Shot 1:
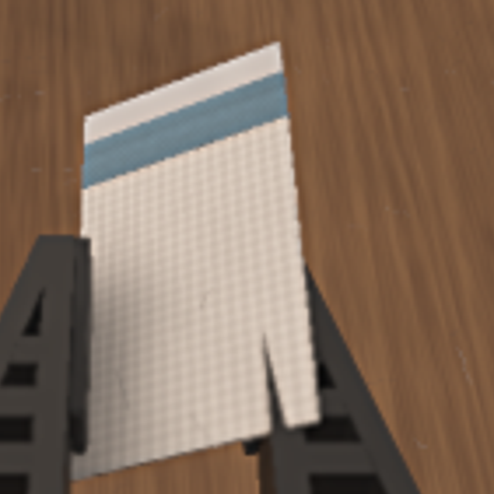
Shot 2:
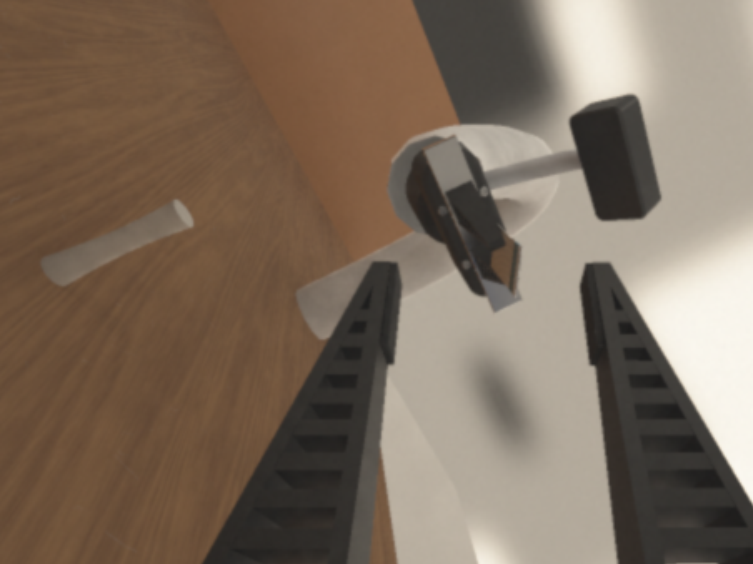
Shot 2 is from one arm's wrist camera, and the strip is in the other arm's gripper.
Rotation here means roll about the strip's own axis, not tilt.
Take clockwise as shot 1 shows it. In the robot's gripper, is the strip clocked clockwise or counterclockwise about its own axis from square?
Counterclockwise
